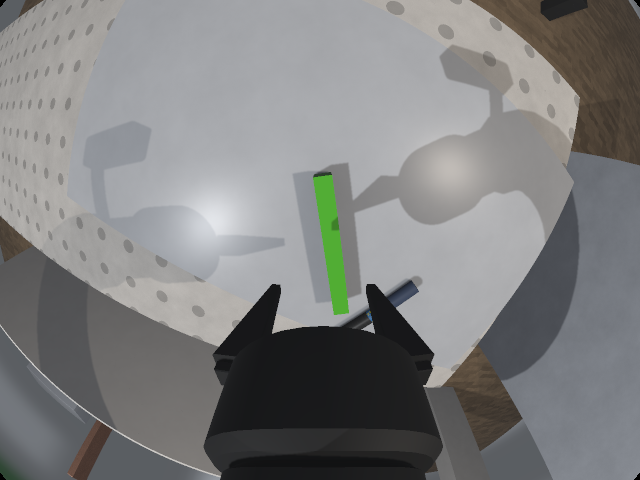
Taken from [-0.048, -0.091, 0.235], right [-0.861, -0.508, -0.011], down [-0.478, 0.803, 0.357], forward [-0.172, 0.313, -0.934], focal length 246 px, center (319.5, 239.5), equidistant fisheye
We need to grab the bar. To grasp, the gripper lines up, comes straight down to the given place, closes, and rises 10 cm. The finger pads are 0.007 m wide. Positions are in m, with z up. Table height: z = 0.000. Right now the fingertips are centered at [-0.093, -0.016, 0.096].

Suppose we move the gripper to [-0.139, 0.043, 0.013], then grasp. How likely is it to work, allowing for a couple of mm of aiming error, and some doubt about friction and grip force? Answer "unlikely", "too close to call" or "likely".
likely

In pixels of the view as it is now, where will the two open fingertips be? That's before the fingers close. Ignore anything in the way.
[306, 304] and [357, 303]
